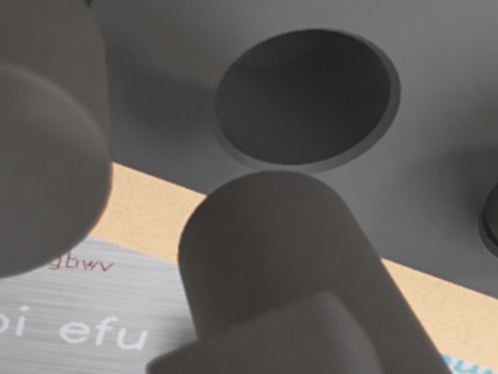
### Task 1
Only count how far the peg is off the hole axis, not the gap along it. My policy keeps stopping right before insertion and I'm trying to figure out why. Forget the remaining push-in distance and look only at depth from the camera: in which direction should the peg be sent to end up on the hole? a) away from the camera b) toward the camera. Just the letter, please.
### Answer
b

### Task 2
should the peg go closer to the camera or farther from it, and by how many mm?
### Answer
closer to the camera, 3.5 mm

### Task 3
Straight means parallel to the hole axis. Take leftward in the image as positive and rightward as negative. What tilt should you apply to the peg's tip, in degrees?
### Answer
-7°

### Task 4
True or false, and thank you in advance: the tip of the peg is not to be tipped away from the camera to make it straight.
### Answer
True

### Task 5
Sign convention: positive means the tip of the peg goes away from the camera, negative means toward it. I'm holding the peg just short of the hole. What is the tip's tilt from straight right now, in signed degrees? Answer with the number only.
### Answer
9

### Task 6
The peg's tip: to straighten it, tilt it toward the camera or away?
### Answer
Toward, by 9°.

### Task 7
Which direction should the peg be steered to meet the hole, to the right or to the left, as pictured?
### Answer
It should be steered to the right.

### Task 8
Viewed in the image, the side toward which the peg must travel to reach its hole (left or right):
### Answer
Right

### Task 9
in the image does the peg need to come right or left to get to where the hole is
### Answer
right
